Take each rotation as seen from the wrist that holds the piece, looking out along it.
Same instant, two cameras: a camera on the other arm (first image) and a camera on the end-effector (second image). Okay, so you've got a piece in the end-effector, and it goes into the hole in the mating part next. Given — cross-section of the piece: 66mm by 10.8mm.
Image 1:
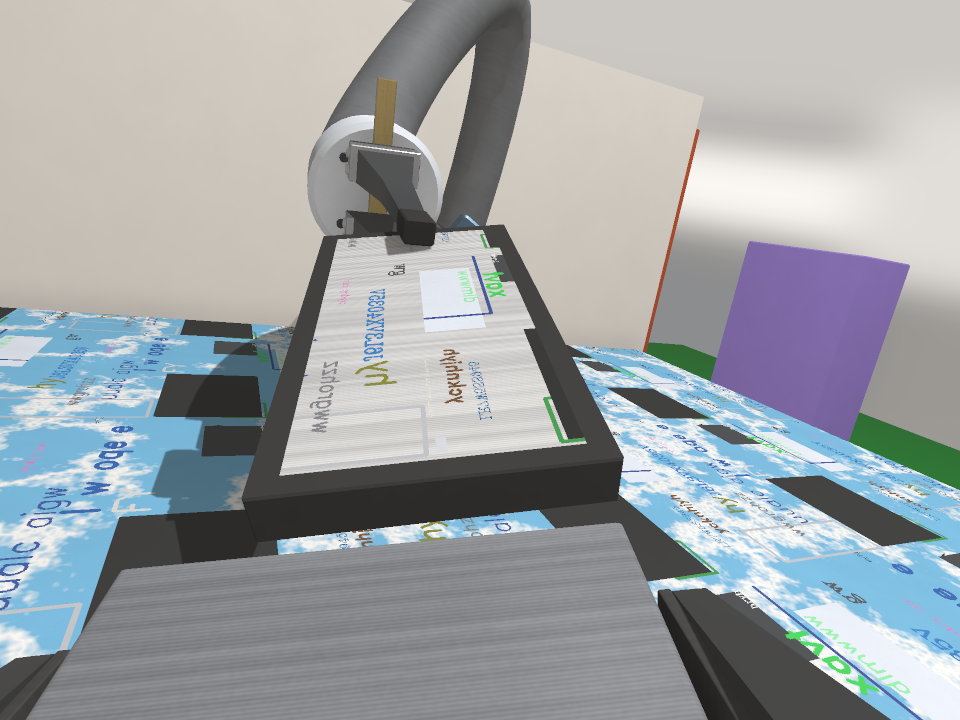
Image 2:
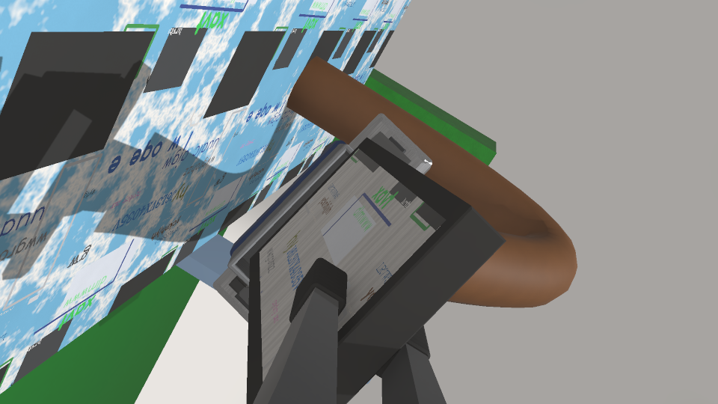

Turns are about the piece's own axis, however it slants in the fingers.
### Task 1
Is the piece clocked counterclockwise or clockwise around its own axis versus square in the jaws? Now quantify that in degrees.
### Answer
Clockwise, 11 degrees

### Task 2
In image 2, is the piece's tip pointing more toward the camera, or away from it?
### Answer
Away
